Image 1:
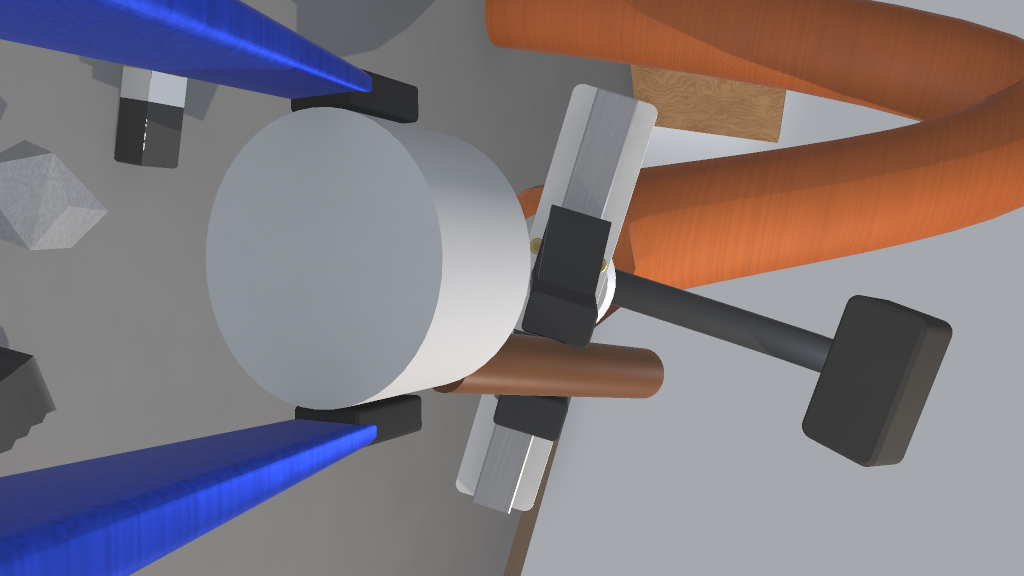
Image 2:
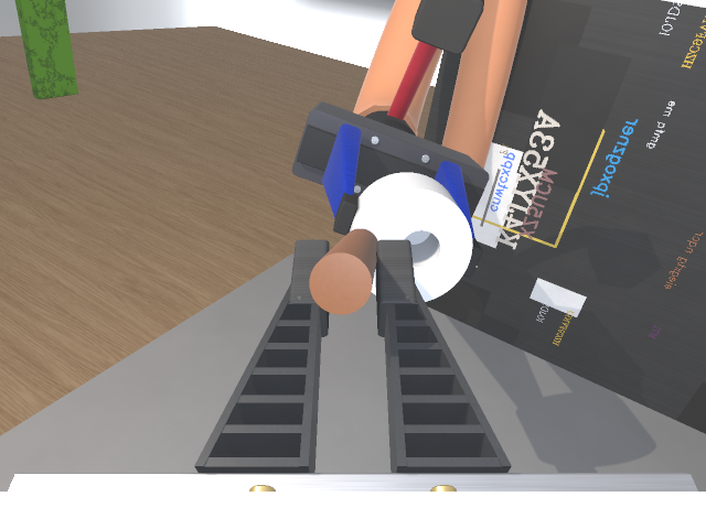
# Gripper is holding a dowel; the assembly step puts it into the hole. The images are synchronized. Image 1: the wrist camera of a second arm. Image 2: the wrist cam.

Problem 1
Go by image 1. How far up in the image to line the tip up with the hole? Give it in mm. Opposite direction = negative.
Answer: 23.4
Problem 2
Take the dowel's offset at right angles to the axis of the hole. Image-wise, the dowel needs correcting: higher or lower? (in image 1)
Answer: Higher
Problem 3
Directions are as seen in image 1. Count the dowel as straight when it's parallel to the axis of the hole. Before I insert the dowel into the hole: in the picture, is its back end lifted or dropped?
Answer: Dropped
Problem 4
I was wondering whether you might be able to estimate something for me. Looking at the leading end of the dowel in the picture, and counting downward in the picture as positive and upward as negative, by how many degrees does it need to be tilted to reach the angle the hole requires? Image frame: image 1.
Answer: +9°
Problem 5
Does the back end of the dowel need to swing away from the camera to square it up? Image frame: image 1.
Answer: Yes
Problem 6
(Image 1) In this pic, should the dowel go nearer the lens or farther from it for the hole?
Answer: Nearer
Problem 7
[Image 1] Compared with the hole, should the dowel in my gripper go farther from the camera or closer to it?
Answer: It should go closer to the camera.
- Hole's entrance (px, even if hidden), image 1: (422, 239)
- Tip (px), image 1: (445, 359)
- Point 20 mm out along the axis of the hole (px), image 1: (476, 242)
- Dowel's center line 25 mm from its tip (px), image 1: (523, 365)
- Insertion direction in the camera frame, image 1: [-0.46, 0.02, -0.89]
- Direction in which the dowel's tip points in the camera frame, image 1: [-0.63, -0.12, -0.77]
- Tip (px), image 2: (360, 247)
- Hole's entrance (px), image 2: (420, 249)
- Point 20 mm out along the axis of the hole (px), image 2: (427, 268)
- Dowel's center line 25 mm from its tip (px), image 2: (355, 255)
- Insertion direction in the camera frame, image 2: [0.01, -0.37, 0.93]
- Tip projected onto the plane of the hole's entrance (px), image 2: (360, 236)
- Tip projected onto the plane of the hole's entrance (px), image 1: (410, 365)
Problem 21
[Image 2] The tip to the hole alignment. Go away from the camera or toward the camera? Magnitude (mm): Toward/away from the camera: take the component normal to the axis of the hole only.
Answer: 9.3 mm away
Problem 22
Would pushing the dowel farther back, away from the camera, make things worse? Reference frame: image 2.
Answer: No
